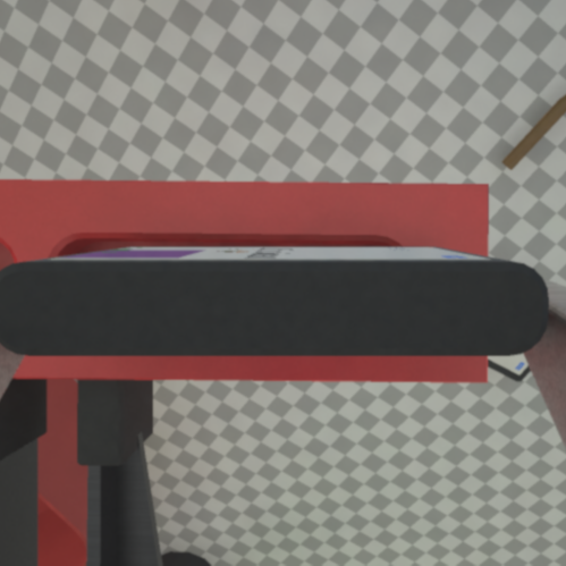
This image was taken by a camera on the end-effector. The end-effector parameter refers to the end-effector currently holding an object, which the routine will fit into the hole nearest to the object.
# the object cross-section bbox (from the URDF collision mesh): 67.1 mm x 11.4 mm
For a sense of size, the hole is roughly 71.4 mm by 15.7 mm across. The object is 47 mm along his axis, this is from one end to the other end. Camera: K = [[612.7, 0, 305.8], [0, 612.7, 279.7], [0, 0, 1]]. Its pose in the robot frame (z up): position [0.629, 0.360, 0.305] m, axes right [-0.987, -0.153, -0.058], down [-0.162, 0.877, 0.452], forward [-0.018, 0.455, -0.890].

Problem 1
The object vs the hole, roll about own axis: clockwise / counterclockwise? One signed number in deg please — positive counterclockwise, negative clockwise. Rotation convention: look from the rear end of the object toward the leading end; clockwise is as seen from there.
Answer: 1

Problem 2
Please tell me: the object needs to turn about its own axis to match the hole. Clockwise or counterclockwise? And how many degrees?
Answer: Clockwise, 1°

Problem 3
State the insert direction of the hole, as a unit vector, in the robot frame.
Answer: [-0.02, 0.47, -0.89]

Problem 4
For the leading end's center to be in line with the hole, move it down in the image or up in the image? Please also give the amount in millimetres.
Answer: Down, 0.5 mm

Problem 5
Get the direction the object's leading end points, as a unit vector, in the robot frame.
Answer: [-0.01, 0.37, -0.93]

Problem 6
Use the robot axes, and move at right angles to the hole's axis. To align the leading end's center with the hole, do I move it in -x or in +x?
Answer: +x

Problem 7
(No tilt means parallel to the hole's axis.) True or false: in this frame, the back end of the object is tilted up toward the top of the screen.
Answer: False

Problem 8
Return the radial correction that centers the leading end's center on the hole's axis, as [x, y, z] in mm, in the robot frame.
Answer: [10.6, 2.1, 0.8]

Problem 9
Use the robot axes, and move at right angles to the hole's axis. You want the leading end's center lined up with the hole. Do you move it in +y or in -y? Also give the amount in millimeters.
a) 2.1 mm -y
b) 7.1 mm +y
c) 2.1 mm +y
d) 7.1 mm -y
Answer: c

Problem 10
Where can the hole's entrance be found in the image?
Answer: (229, 278)

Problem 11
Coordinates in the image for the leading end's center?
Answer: (283, 275)

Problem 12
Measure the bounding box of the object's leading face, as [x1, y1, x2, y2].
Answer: [117, 252, 449, 299]

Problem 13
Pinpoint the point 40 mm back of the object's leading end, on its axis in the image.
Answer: (271, 302)

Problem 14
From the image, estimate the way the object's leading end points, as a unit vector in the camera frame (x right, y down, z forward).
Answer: [0.00, -0.09, 1.00]

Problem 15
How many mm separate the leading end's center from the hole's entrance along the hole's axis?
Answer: Unclear when looking along the axis: about 0 to 12 mm. A look from the side would help.

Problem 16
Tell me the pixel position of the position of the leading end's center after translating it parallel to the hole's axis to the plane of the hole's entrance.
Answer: (283, 276)
